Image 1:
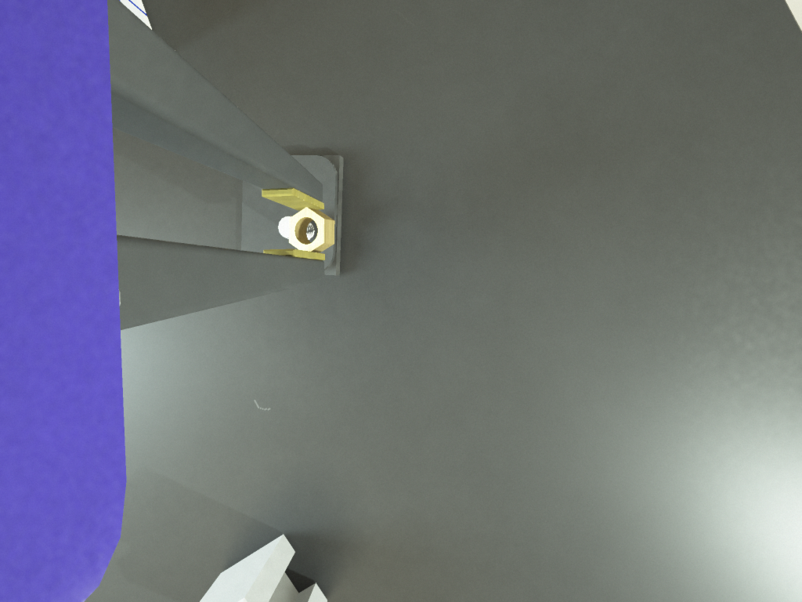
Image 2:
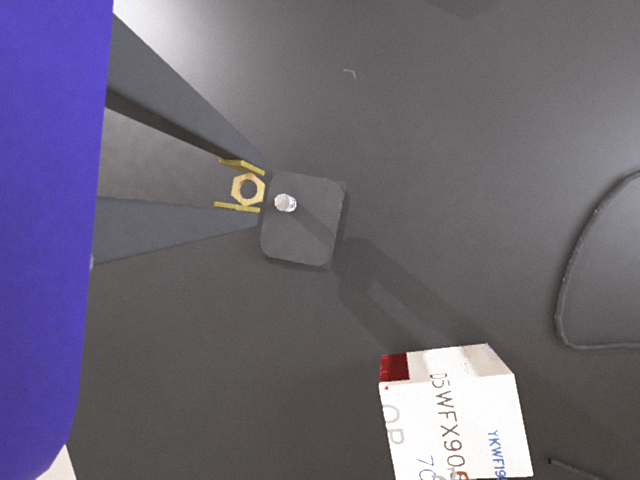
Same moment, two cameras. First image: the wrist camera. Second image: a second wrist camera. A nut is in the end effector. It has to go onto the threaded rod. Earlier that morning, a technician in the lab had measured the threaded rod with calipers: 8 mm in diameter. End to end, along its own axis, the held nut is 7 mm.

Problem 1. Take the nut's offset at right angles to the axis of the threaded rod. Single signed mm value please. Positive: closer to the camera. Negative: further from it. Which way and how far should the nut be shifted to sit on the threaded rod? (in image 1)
-14.3

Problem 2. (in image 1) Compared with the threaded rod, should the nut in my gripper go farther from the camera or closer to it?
It should go farther from the camera.

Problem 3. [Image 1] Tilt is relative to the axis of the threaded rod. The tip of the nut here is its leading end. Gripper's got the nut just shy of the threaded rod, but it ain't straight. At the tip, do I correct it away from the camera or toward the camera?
Away

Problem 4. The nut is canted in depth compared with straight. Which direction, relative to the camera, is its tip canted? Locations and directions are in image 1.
Toward the camera

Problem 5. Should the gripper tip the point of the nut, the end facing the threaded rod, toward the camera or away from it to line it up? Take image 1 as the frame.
Away from it
